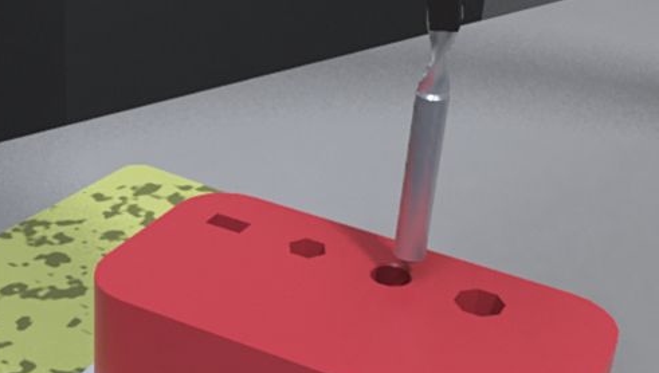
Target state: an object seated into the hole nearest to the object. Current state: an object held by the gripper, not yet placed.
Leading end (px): [408, 256]
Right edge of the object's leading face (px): [421, 258]
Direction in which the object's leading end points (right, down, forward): [-0.11, 0.91, 0.39]
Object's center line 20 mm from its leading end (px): [424, 150]
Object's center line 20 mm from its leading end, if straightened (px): [422, 151]
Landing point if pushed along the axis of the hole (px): [406, 277]
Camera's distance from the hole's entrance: 20.4 cm
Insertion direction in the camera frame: [-0.08, 0.90, 0.42]
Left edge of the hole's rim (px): [370, 271]
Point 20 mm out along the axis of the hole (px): [403, 171]
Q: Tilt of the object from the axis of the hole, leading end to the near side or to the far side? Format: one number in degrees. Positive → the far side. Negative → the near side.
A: -1.9
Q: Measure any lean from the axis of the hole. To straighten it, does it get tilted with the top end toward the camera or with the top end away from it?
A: Top toward
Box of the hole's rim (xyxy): [370, 263, 411, 285]
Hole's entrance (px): [391, 274]
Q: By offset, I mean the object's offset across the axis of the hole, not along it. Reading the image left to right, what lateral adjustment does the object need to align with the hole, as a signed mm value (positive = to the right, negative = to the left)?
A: -2.7 mm
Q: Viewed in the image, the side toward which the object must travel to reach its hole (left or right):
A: Left
